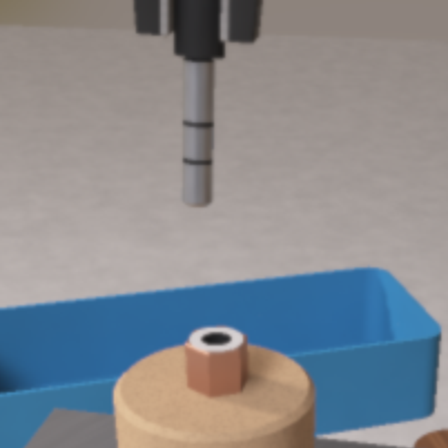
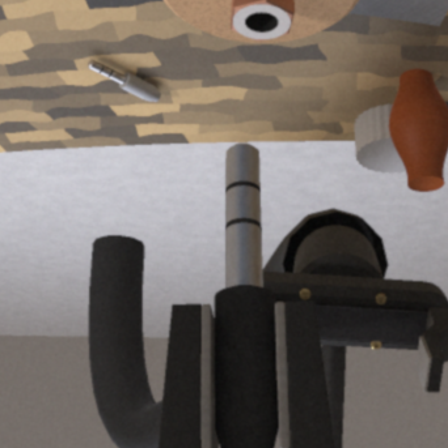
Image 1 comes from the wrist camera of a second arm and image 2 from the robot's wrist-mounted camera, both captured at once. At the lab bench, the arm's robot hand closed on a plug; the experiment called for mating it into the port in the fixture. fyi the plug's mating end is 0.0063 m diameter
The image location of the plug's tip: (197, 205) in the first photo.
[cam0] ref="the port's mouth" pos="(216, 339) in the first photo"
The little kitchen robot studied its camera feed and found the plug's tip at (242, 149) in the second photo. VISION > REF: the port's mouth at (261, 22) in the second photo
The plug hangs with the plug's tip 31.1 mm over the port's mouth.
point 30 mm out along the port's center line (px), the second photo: (258, 146)
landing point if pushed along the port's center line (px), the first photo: (203, 337)
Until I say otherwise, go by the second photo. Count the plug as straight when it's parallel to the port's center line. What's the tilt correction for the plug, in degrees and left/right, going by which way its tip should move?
2° right
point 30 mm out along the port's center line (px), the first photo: (211, 211)
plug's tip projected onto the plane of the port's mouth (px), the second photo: (247, 20)
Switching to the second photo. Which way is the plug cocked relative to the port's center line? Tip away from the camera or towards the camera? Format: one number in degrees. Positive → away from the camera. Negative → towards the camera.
+7
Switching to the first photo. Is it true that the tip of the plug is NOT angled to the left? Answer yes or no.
no
